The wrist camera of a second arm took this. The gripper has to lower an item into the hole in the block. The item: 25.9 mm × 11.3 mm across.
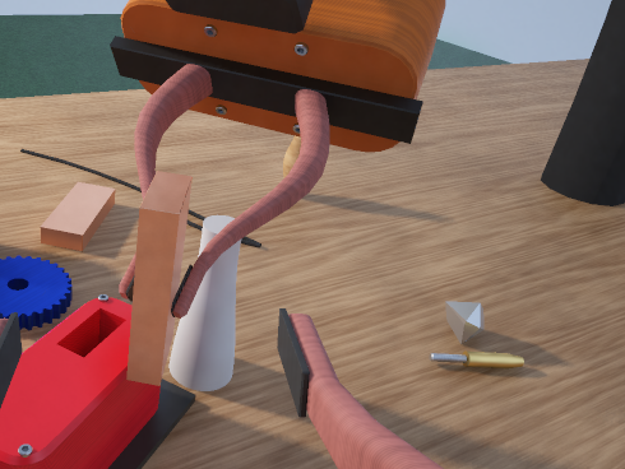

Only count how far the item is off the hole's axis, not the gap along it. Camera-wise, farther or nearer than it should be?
Nearer
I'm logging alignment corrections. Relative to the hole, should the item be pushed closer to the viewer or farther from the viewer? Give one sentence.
It should be pushed farther from the viewer.
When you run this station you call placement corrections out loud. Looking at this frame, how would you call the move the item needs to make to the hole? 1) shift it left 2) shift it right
1
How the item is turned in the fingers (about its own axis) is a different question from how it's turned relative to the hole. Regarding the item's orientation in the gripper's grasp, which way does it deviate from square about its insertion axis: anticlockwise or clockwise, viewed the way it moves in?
Anticlockwise
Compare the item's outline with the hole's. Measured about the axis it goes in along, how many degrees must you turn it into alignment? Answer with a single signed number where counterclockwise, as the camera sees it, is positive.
-21 degrees
